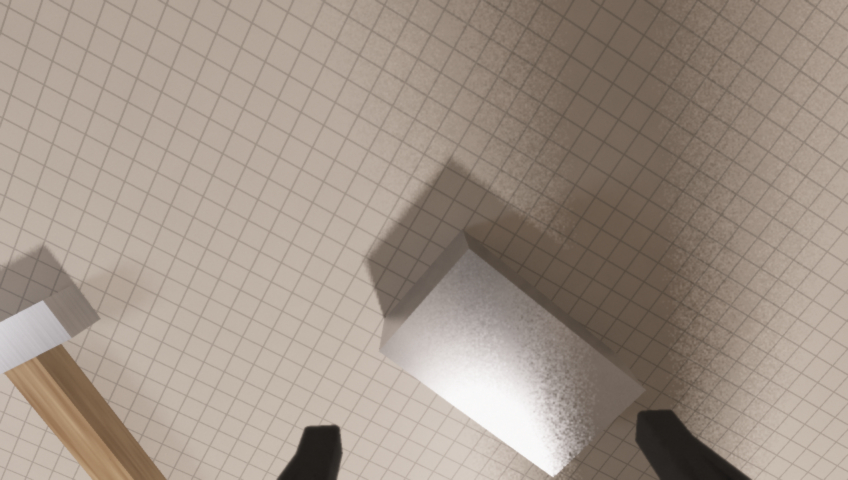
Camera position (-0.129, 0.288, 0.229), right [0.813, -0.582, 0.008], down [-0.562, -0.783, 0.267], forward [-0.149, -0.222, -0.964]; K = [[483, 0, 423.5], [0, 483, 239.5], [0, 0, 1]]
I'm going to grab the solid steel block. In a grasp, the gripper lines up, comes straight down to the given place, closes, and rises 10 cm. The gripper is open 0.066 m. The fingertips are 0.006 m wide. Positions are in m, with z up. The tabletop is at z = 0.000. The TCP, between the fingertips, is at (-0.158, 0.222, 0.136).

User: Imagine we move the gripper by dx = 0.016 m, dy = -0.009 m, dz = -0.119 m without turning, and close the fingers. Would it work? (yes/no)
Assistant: no

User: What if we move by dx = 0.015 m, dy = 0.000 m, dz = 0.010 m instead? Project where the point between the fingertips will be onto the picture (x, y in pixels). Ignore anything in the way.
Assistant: (557, 426)

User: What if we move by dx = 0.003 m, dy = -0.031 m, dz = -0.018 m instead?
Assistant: (553, 464)

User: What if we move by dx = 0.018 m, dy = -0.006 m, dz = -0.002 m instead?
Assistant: (570, 406)

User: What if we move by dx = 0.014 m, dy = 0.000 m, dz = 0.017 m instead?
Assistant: (562, 454)

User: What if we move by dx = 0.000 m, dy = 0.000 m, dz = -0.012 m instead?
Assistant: (481, 401)

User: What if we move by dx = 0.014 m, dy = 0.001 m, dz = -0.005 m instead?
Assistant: (533, 385)

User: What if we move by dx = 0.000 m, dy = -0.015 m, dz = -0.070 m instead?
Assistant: (484, 337)
